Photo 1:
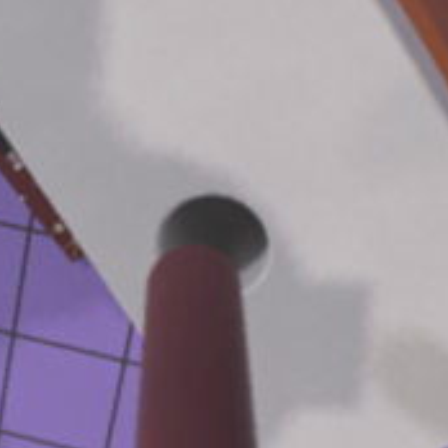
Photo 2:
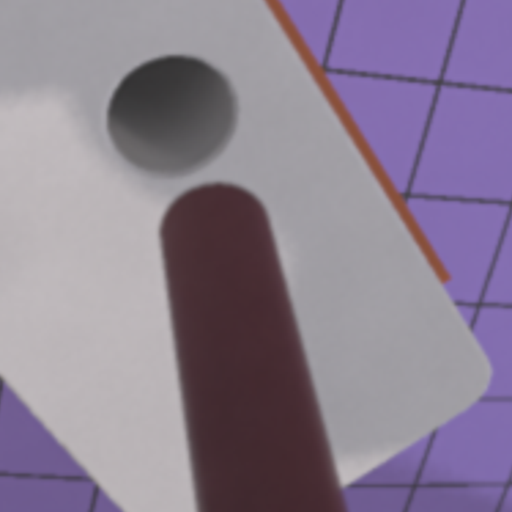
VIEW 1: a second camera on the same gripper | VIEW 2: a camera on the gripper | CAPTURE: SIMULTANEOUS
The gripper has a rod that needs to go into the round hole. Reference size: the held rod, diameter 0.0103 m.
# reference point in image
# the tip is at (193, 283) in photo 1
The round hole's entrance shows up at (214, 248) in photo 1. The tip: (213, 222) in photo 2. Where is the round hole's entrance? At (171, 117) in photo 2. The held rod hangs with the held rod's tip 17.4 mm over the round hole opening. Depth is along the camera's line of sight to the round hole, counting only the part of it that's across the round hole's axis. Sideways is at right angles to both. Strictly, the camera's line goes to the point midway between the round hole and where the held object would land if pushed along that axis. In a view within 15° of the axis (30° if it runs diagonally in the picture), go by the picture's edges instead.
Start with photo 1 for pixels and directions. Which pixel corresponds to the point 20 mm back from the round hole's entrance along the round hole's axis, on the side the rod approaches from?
(194, 316)
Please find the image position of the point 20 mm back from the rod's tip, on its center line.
(195, 362)
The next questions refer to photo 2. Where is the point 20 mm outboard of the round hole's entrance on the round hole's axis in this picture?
(216, 210)
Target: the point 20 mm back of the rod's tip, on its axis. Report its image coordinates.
(238, 348)
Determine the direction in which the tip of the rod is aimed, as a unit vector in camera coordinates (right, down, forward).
[-0.08, -0.33, 0.94]
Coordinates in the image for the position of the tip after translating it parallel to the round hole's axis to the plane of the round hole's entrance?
(174, 140)
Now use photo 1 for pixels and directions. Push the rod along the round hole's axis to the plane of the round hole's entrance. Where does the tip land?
(210, 227)
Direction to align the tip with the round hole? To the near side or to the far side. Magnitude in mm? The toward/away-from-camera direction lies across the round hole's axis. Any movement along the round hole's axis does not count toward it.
Far side, 2.5 mm
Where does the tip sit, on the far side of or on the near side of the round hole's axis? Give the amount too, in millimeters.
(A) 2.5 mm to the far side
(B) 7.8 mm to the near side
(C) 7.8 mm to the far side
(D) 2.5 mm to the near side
D
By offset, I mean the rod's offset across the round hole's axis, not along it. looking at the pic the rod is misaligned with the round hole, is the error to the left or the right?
to the left
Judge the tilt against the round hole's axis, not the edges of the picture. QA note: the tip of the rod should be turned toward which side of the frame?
Right
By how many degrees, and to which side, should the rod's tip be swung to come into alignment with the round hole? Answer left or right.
6.6 degrees, right
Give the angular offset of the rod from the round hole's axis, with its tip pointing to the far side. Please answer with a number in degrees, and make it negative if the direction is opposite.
+3.2
